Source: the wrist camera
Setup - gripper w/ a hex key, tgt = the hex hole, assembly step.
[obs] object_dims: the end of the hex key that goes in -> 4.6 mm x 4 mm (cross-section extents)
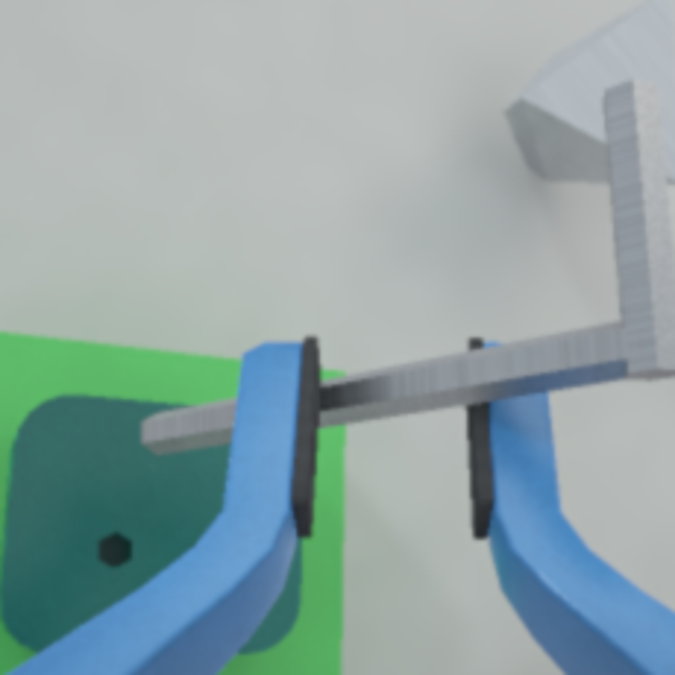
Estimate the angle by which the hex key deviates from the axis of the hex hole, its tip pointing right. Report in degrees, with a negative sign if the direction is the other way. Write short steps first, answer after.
Tip at (155, 434)
50 mm back along its center line: (557, 361)
If it were straight, that would be at (312, 307)
The difference has a component of 280.4 px right
At about 12.31 px/mm, that's 280.4 / 12.31 = 22.8 mm
Its rear end leans asin(22.8 / 50) = 27° that way, so its tip points left
Answer: -27
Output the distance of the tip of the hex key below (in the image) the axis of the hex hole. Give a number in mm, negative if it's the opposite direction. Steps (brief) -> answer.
Tip at (155, 434), hex hole at (115, 550)
Gap along the axis ≈ 28.5 mm
Pushed straight in, it lands at (112, 468)
Its miss has a component of 81.2 px toward the top of the picture
Scale that way ≈ 7.4 px/mm
Offset = 81.2 / 7.4 = 11.0 mm
Answer: -11.0
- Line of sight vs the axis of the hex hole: 10 degrees
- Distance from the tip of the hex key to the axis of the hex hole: 11.0 mm
